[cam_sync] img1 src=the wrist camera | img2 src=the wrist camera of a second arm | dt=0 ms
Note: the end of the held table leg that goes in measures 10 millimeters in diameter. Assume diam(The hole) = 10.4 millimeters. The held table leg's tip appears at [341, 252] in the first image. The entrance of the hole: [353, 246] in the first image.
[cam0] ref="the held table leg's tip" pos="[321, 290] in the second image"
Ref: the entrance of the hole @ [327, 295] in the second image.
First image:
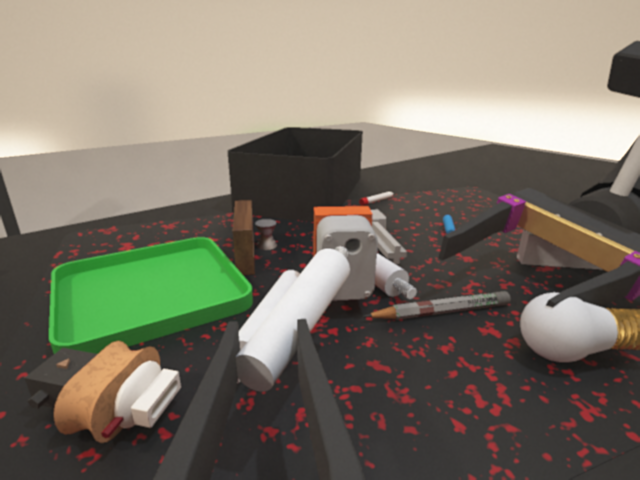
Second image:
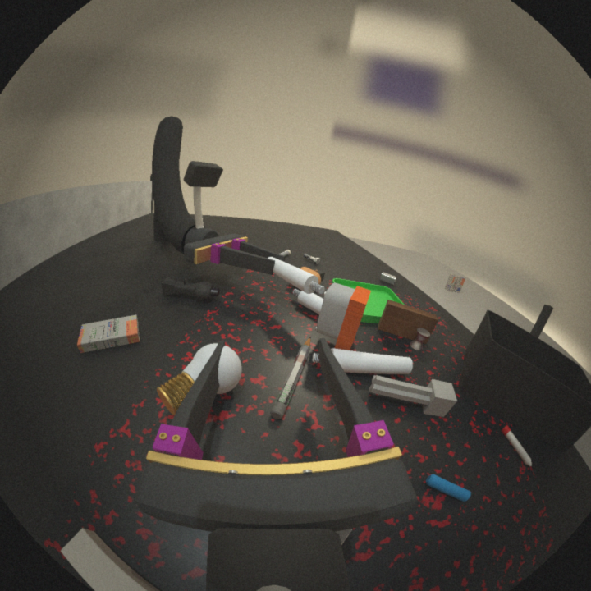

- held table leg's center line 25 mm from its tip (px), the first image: [327, 271]
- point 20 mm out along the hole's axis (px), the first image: [358, 259]
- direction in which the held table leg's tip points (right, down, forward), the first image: [0.38, -0.43, 0.82]
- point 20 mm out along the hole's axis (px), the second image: [311, 290]
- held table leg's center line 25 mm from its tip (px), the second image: [307, 283]
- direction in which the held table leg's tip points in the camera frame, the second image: [0.63, 0.38, -0.68]
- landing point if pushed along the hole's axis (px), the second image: [329, 293]
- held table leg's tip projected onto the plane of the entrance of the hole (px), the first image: [339, 246]
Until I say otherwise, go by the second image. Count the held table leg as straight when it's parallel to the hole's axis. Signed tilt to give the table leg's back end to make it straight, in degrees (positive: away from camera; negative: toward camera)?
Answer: -27°
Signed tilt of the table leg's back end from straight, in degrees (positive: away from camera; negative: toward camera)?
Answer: +27°
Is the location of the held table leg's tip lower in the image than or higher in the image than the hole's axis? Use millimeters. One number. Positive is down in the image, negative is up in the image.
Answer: -3.9
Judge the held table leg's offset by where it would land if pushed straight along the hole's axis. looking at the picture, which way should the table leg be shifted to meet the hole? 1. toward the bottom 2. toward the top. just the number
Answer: 1
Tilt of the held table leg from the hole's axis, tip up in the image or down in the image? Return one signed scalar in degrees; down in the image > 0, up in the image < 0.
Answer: 7
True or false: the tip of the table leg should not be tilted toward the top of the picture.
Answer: False
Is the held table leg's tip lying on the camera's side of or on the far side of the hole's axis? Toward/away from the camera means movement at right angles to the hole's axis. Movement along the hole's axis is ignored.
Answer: far side
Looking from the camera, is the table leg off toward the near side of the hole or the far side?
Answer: Far side
